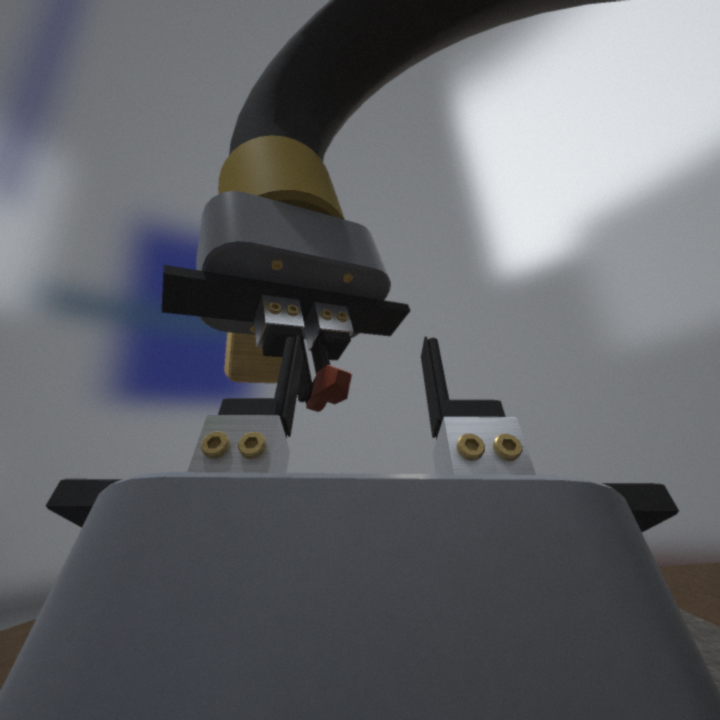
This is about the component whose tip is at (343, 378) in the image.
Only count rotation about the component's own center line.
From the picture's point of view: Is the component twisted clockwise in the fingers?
Yes
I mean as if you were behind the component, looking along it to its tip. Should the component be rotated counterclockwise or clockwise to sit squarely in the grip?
Clockwise
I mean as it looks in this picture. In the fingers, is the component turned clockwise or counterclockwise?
Clockwise
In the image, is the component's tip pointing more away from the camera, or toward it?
Toward
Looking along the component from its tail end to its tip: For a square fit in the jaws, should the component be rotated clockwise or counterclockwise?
Clockwise
